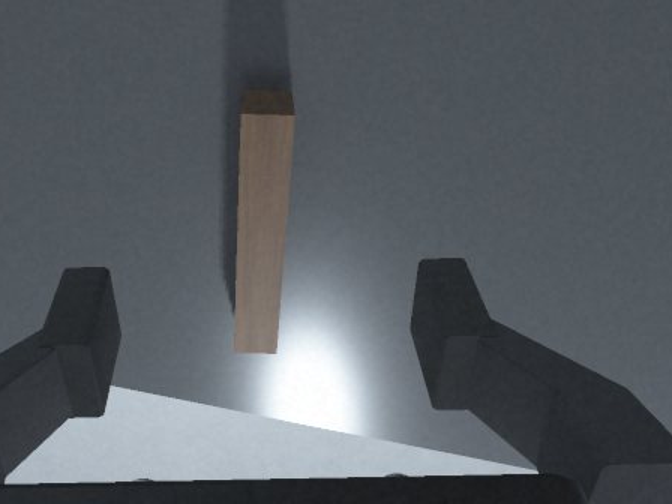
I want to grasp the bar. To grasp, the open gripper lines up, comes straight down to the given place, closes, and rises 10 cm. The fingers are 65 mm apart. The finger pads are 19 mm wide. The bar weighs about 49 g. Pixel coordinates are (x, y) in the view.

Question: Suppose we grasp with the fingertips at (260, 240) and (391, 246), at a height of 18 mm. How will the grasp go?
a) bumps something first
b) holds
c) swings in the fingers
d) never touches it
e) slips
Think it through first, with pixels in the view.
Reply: Way in: a finger hits the bar at (258, 230).
Answer: a
